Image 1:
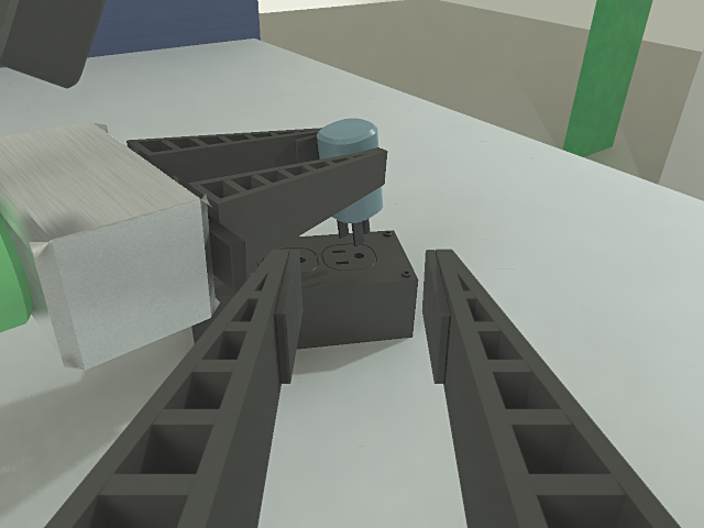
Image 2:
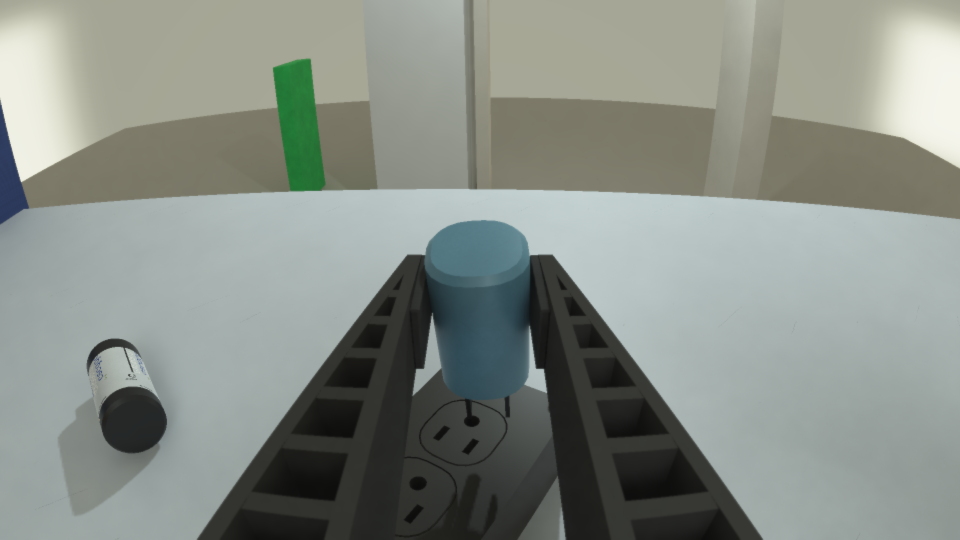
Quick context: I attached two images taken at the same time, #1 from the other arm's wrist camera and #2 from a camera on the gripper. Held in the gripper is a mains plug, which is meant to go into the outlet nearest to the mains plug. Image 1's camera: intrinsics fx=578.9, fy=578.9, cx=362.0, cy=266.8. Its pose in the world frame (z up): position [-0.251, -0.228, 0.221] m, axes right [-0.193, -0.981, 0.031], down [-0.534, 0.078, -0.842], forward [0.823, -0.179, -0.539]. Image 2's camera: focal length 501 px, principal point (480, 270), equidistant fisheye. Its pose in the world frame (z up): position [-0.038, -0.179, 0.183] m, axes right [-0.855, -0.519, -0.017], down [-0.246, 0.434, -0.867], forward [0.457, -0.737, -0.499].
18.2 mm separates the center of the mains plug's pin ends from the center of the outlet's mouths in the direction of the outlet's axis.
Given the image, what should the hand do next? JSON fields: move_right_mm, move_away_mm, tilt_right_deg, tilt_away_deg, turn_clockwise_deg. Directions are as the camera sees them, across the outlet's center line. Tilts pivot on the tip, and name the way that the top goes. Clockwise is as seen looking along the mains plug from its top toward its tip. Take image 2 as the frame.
{"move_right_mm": -9.3, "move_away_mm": 2.1, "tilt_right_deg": 3, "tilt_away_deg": 7, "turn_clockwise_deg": 31}
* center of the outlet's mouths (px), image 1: (349, 256)
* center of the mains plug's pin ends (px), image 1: (358, 236)
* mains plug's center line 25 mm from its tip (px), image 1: (354, 197)
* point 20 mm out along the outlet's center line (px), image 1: (349, 226)
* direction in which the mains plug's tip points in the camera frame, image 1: [0.09, 0.81, 0.58]
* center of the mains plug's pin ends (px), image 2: (488, 399)
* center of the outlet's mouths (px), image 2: (463, 430)
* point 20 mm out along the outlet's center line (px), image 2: (461, 392)
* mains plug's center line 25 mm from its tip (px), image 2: (484, 350)
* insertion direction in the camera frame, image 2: [0.02, 0.87, 0.50]
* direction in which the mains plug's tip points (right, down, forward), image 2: [0.06, 0.80, 0.60]
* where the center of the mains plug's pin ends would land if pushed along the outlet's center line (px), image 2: (488, 434)
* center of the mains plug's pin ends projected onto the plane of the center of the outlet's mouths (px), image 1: (357, 264)
